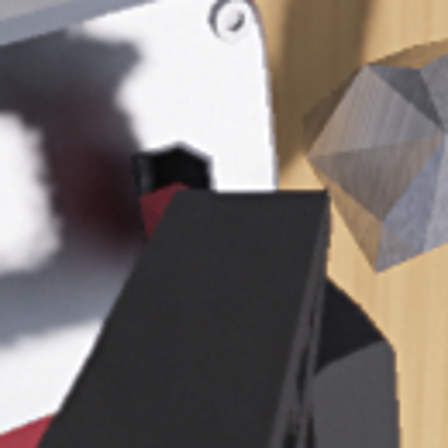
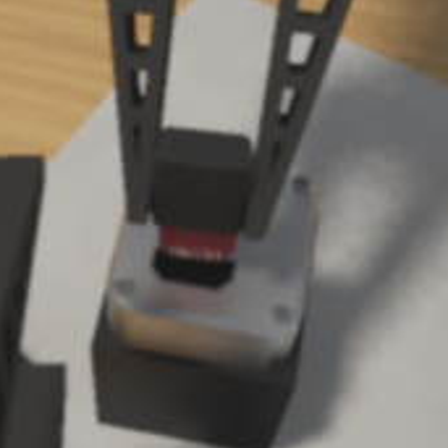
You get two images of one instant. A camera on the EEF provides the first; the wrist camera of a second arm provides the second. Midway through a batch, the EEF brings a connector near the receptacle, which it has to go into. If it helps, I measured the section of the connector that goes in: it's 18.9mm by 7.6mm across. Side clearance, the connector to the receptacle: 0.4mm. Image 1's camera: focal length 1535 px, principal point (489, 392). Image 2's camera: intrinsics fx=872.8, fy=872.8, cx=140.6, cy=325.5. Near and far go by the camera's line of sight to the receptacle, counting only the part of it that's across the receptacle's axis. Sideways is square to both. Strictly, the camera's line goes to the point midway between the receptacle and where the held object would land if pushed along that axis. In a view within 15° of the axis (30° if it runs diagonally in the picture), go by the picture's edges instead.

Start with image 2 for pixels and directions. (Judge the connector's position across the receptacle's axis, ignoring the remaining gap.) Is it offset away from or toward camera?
Away

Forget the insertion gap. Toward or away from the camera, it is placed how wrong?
Too far away from the camera

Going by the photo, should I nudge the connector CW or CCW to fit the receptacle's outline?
Nudge it 2° CW.

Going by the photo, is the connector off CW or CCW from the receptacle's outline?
It's off 2° CCW.

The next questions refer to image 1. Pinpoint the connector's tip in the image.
(182, 254)

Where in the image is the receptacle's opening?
(181, 222)

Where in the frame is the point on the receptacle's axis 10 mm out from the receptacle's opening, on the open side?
(223, 261)

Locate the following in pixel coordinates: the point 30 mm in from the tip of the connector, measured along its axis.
(323, 394)

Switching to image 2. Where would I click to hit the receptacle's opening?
(192, 269)

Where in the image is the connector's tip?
(196, 245)

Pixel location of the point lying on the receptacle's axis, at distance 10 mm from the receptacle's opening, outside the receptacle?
(194, 247)

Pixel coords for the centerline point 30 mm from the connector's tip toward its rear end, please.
(202, 167)

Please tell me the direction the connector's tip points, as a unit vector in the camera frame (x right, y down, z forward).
[0.02, 0.47, 0.88]

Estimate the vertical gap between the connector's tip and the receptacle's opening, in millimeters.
6.2 mm

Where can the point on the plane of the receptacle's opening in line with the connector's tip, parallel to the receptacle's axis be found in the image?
(195, 259)

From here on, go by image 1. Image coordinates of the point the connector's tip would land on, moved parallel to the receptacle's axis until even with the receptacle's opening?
(156, 230)
